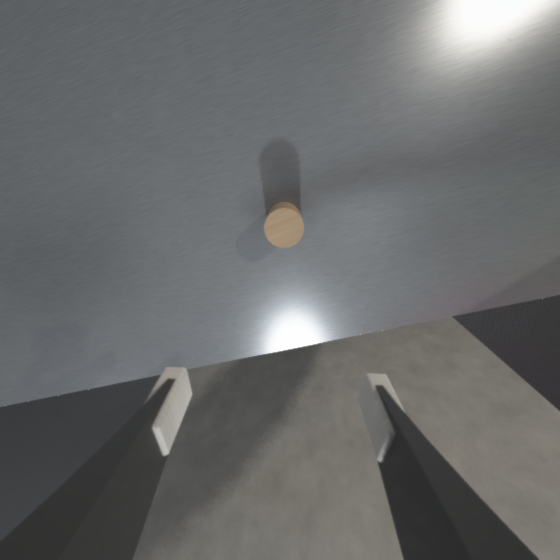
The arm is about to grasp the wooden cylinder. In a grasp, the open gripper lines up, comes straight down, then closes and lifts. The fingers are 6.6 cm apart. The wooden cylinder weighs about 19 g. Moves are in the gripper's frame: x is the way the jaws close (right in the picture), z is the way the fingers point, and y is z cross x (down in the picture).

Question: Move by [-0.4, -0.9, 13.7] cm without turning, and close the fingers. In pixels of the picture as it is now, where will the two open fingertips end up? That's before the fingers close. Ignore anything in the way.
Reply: [240, 246] and [311, 248]

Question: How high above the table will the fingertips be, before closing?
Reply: 2.5 cm

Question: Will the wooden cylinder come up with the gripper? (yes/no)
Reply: no

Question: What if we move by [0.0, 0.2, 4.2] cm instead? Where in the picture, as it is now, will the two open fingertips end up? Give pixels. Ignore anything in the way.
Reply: [218, 319] and [336, 323]

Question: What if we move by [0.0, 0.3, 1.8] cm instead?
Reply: [205, 352] and [347, 356]
